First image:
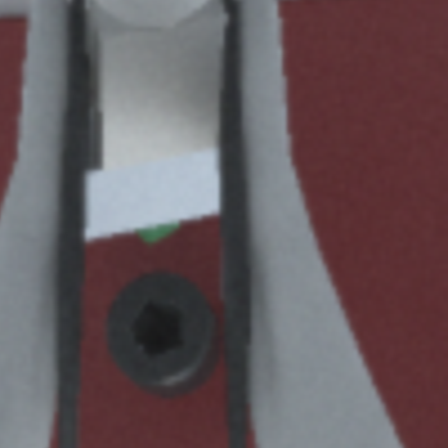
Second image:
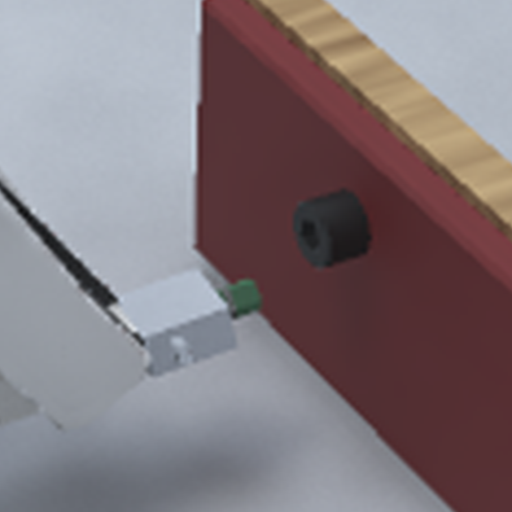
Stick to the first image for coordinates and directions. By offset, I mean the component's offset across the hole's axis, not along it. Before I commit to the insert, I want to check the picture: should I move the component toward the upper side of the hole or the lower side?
Move it toward the lower side in the picture.
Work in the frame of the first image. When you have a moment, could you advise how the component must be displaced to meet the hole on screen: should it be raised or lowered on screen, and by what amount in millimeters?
Lowered, 7 mm
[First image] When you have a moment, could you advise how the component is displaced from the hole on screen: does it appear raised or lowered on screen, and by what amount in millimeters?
Raised, 7 mm
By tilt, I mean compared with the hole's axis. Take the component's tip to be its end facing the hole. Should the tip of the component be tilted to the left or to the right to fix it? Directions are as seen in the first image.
The tip should be tilted to the right.
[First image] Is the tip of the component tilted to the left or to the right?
The tip is tilted to the left.
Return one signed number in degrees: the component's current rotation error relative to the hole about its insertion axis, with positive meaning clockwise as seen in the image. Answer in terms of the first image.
-12
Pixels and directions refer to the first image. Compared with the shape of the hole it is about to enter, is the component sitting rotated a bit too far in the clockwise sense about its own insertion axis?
No
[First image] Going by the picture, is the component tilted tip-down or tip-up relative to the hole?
tip-down
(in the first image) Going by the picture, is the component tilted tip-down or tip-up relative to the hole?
tip-down
